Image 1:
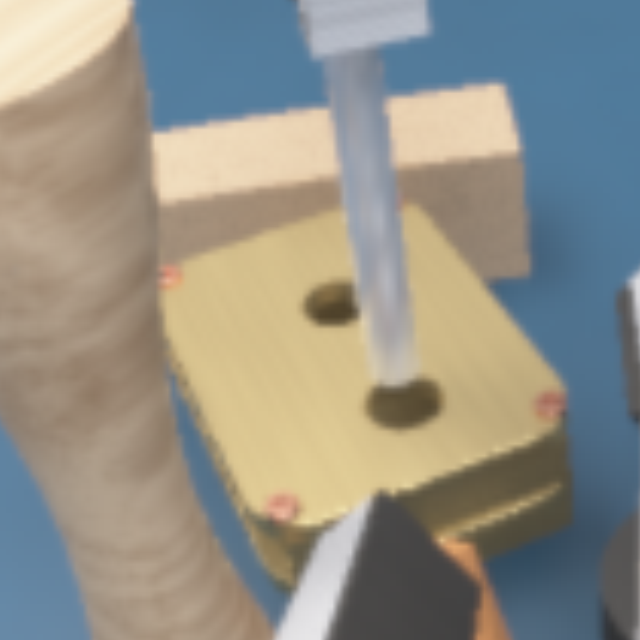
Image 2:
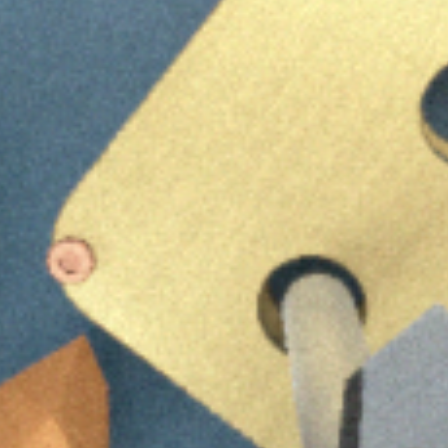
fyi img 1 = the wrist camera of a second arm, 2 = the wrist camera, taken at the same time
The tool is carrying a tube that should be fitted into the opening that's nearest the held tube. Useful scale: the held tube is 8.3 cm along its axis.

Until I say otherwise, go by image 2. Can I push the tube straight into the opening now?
Not yet. Tilt the tube's tail end 5.0 degrees to the left and 3.9 degrees away from the viewer, pivoting on its leading end. Then push it straight in.
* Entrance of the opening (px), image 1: (403, 402)
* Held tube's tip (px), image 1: (394, 370)
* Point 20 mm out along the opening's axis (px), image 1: (391, 320)
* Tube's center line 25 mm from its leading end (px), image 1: (378, 255)
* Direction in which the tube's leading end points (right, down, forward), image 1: [0.05, 0.80, 0.60]
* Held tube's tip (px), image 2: (318, 309)
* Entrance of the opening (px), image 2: (311, 309)
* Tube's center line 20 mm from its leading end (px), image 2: (326, 344)
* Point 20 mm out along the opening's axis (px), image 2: (304, 350)
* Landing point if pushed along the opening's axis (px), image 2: (320, 296)
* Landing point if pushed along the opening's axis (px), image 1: (398, 396)
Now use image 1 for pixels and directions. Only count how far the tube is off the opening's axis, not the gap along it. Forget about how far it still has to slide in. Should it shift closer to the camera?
Yes
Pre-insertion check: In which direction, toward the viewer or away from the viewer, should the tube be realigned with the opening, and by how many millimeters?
Toward the viewer, 2.0 mm
